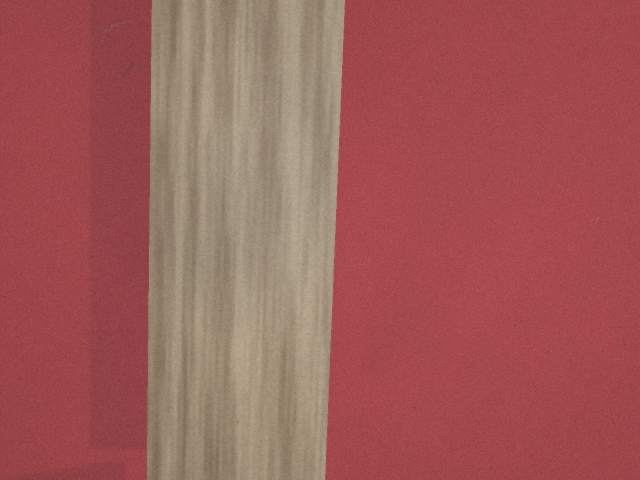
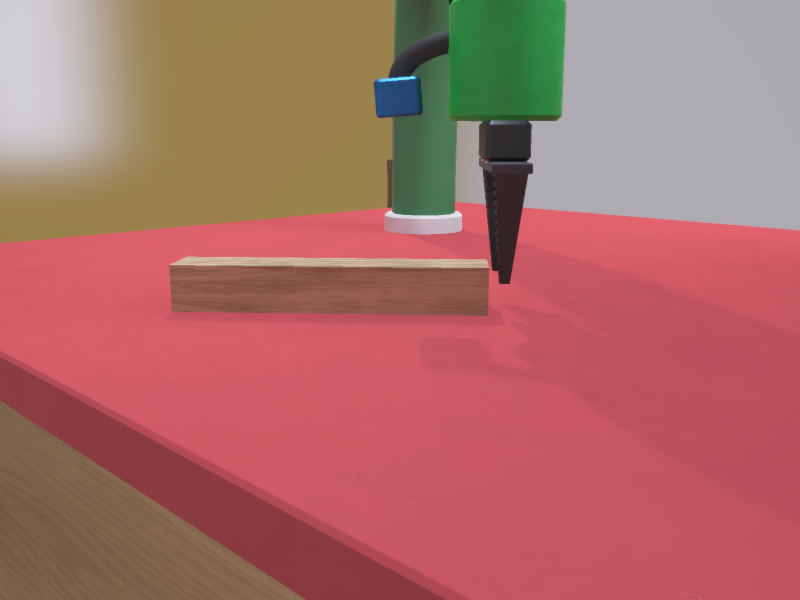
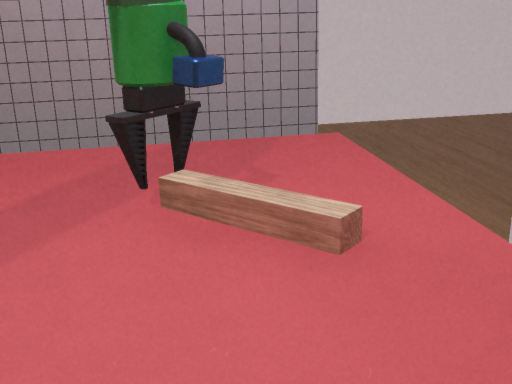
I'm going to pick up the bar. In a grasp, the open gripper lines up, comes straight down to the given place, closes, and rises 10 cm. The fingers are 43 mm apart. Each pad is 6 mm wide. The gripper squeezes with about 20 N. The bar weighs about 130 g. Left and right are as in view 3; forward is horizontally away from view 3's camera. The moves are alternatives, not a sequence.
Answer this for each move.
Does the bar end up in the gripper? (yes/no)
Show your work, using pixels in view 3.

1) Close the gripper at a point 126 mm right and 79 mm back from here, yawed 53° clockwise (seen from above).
Open fingertips: [268, 205] and [318, 204]
Their height above the table: 21 mm
Way in: a finger hits the bar at [266, 196].
Answer: no

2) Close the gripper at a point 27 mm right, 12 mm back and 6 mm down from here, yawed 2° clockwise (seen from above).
Open fingertips: [172, 196] and [202, 185]
Their height above the table: 15 mm
Way in: clear.
The fingers overlap it by 15 mm from their tips.
Width at the pads: 34 mm
Once gripped, the pads press on it head-on.
Weight: about 130 g
Center of mass: [251, 206], 81 mm horizontally from the middle of where it's gripped
The pads can hold that.
Answer: yes

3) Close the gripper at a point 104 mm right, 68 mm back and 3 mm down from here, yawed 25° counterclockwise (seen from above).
Open fingertips: [262, 213] and [271, 197]
Their height above the table: 18 mm
Way in: a finger hits the bar at [265, 200].
Answer: no

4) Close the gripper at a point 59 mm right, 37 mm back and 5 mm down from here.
Open fingertips: [203, 203] and [233, 191]
Their height above the table: 16 mm
Way in: clear.
The fingers overlap it by 14 mm from their tips.
Width at the pads: 34 mm
Once gripped, the pads press on it head-on.
Weight: about 130 g
Center of mass: [251, 206], 40 mm horizontally from the middle of where it's gripped
The pads can hold that.
Answer: yes

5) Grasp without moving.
Open fingertips: [145, 187] and [176, 177]
Their height above the table: 21 mm
Way in: clear.
Between the pads: nothing. They close 5 mm to the side of it.
Answer: no
